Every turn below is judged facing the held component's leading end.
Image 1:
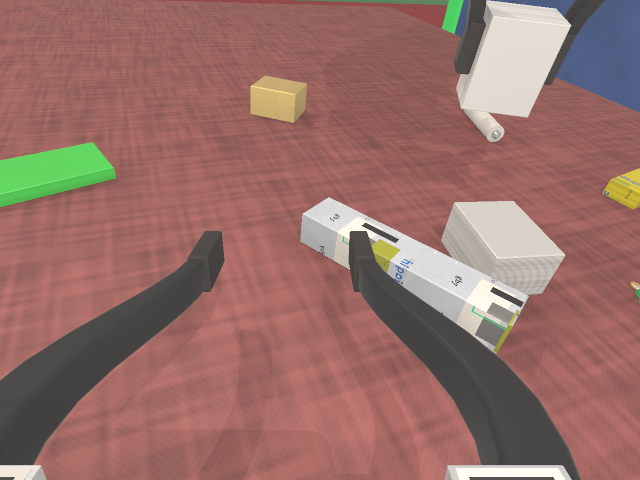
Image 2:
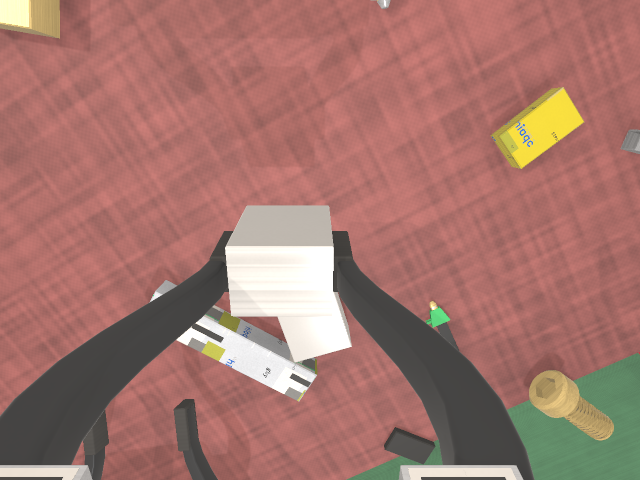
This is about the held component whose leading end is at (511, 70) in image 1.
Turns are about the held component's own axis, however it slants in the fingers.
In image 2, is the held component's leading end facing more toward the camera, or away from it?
away
